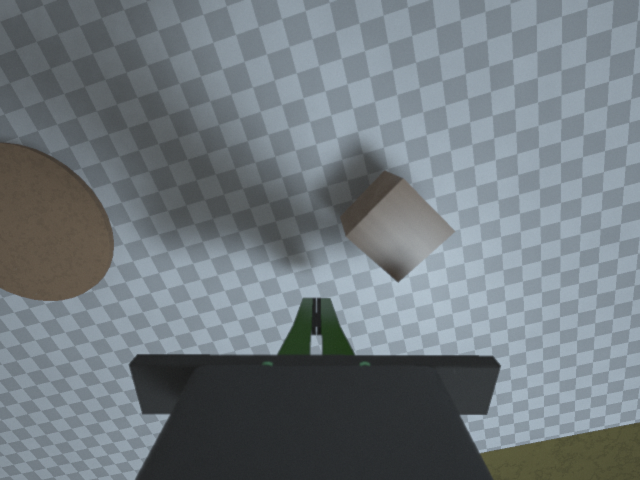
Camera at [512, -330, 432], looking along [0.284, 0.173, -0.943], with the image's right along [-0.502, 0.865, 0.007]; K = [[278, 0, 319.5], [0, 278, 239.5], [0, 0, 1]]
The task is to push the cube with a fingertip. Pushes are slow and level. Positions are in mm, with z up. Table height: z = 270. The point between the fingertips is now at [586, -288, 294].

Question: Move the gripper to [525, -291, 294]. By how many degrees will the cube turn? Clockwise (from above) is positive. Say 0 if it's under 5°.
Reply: 42
